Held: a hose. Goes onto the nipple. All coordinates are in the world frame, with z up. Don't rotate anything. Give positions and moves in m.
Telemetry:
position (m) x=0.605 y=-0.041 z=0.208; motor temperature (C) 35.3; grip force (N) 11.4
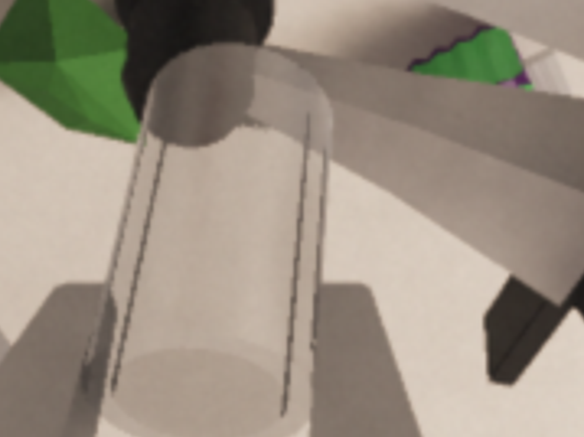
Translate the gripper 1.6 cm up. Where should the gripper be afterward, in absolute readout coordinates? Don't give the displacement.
x=0.605 y=-0.041 z=0.224
